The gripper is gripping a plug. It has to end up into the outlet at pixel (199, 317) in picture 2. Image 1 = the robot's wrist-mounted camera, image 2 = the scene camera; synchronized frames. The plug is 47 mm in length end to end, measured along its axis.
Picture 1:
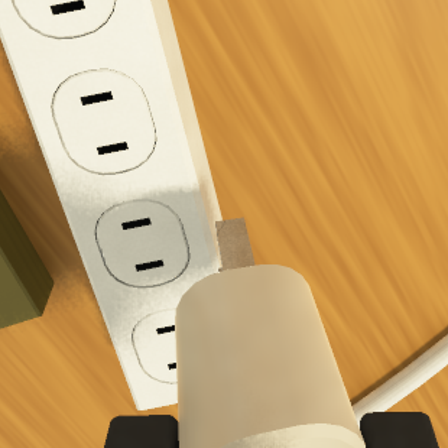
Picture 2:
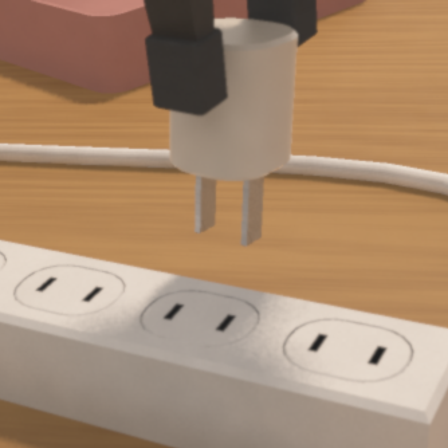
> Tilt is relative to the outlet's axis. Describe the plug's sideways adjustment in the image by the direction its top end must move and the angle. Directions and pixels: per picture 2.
Left, 4°
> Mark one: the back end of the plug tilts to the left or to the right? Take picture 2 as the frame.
right
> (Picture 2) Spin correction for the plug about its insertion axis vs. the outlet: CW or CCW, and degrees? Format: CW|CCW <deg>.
CCW 9
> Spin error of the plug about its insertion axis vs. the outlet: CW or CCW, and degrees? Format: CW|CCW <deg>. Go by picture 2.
CW 9
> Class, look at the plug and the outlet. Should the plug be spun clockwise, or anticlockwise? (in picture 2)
anticlockwise
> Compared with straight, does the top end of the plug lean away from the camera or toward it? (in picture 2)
away
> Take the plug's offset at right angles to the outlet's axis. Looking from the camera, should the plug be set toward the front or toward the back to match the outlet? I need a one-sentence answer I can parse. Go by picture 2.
It should be set toward the front.
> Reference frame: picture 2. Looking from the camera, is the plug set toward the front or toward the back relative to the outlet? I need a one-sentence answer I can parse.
It is set toward the back.
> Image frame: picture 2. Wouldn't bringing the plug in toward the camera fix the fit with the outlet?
Yes
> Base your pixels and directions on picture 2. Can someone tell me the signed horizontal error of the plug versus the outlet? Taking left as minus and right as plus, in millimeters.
+7.3 mm
